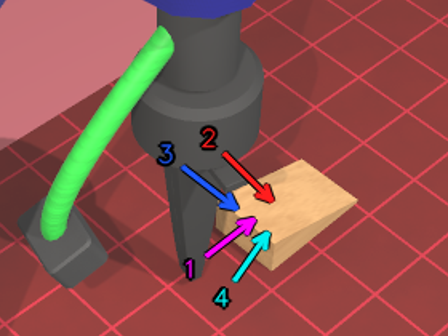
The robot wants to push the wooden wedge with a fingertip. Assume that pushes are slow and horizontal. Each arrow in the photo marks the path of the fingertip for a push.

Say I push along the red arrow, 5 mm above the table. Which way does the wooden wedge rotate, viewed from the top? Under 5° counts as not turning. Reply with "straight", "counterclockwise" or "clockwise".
clockwise
